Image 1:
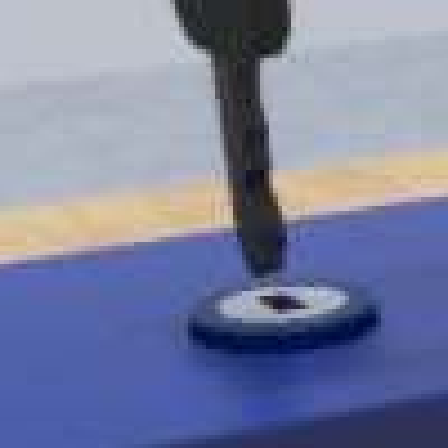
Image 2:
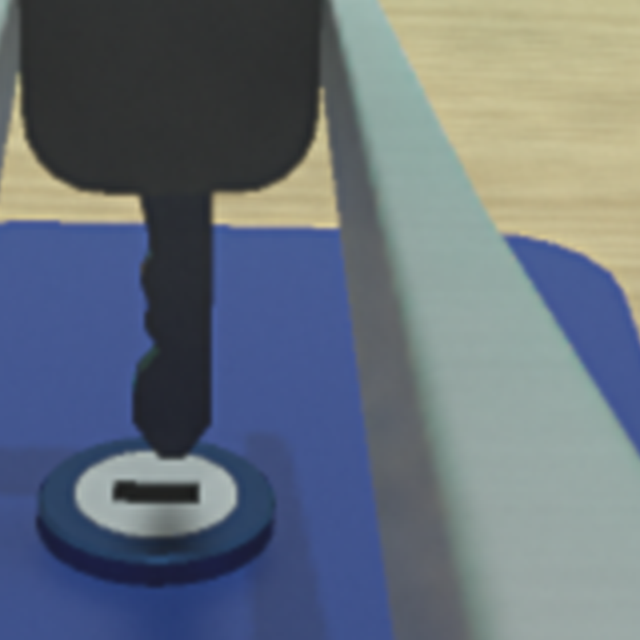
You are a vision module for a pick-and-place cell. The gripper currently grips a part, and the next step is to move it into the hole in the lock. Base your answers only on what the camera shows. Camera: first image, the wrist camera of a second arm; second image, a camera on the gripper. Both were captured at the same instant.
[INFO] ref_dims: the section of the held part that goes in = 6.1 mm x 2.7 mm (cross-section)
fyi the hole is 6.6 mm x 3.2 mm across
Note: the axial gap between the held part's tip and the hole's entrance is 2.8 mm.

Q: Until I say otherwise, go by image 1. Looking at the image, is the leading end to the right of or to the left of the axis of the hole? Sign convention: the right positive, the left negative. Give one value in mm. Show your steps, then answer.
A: Leading end at (266, 272), hole at (282, 303)
Gap along the axis ≈ 2.8 mm
Pushed straight in, it lands at (268, 302)
Its miss has a component of 14.1 px to the left
Scale that way ≈ 10.73 px/mm
Offset = 14.1 / 10.73 = 1.3 mm
So: -1.3

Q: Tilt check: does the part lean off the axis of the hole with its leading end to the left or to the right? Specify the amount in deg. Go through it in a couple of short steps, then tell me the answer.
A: Leading end at (266, 272)
20 mm back along its center line: (236, 63)
If it were straight, that would be at (249, 59)
The difference has a component of 13.8 px to the left
At about 11.03 px/mm, that's 13.8 / 11.03 = 1.3 mm
Its top leans asin(1.3 / 20) = 4° that way, so its leading end points to the right
So: Right, 4 degrees

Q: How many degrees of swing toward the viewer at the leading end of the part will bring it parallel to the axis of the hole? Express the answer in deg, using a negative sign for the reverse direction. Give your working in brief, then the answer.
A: If it were straight, the part would be seen about 76° from end-on
It's seen about 73° from end-on
Its top leans 76 - 73 = 3° toward the viewer, so its leading end points away from the viewer
So: 3

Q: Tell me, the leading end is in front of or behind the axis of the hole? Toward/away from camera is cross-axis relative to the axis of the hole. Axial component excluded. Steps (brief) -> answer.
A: Image 1: leading end at (266, 272), hole at (282, 303)
Image 2: leading end at (172, 452), hole at (156, 493)
Let g be the gap along the axis, d the offset away from image 1's camera, and s the offset to the right in image 1
s ≈ -1.3 mm
In image 1 it looks 2.9 mm out along the axis: 0.97 g + 0.26 d = 2.9
In image 2 it looks 1.1 mm across the axis (right is positive): 0.94 d - 0.35 s = 1.1
Solving: g = 2.8 mm, d = 0.7 mm
So: Behind

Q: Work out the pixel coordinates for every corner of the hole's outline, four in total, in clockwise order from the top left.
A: (254, 298), (286, 292), (311, 308), (278, 313)

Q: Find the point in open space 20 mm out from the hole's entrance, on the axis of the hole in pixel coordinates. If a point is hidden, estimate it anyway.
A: (266, 91)

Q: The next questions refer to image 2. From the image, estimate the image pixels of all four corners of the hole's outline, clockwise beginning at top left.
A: (113, 481), (200, 483), (200, 505), (111, 503)

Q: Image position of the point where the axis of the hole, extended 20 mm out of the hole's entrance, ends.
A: (160, 248)

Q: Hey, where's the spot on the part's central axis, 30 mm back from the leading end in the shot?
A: (170, 68)

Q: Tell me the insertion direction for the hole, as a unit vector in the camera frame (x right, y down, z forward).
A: [-0.03, 0.96, 0.27]

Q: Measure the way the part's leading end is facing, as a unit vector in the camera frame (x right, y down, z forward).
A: [0.00, 0.98, 0.20]

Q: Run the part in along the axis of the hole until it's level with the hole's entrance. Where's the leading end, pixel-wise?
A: (171, 486)

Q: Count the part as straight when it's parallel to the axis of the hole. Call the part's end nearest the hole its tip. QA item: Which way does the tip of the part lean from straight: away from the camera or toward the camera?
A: The tip leans 4° toward the camera.

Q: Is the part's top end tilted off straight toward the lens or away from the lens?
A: Away from the lens, 4 degrees.
